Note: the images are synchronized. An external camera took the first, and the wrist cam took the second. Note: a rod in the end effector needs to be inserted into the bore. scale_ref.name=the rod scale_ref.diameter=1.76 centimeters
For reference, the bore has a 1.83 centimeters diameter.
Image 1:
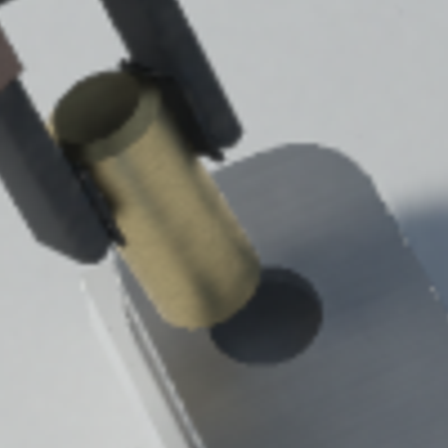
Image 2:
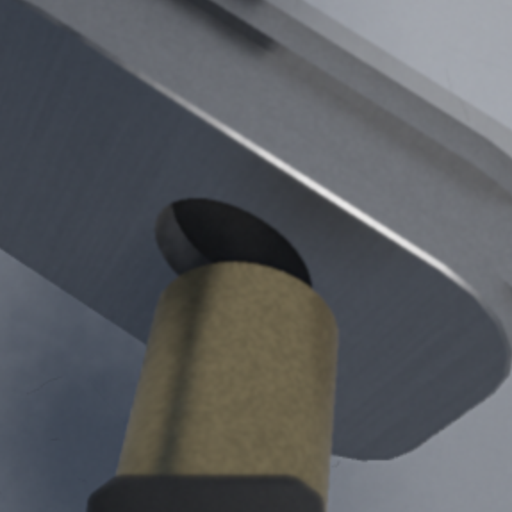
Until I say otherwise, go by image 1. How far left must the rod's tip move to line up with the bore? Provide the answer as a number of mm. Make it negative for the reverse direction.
-7.3
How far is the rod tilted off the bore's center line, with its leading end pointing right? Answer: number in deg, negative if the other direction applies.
15
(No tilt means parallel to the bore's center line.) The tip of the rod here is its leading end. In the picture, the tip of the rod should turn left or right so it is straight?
left
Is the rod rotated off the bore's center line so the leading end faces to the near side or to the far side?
Near side
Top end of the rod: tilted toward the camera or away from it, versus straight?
Away
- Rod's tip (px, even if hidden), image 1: (212, 288)
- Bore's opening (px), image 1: (264, 315)
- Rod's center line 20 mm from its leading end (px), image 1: (162, 210)
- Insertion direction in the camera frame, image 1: [0.00, 0.57, 0.82]
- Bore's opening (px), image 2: (231, 260)
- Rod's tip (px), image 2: (248, 312)
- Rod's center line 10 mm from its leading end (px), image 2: (234, 400)
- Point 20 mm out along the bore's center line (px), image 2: (145, 421)
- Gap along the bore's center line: 8.3 mm
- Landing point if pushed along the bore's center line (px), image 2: (279, 247)
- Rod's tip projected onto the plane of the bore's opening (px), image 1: (217, 317)
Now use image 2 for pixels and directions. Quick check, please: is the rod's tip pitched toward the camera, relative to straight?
No
